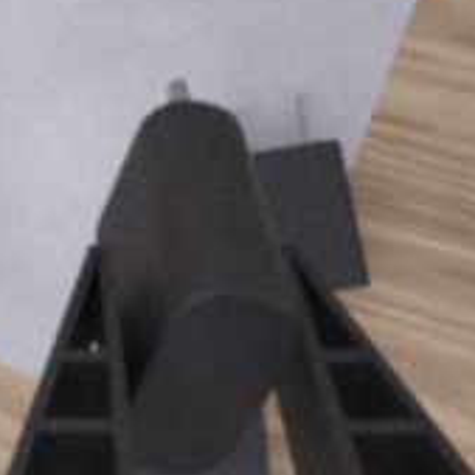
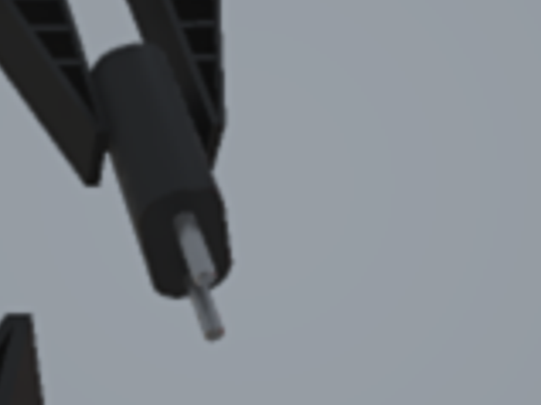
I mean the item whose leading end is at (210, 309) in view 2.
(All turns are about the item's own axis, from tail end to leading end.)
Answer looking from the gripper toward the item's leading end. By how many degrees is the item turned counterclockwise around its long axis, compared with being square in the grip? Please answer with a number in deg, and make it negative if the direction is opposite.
-17
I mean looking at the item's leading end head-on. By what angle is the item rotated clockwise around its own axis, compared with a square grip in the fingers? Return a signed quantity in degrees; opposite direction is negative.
-17
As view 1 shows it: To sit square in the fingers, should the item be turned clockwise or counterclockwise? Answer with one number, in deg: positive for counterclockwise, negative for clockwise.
17
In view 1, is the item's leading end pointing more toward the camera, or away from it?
away
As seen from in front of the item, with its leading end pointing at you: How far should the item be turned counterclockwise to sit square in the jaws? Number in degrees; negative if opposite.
-17
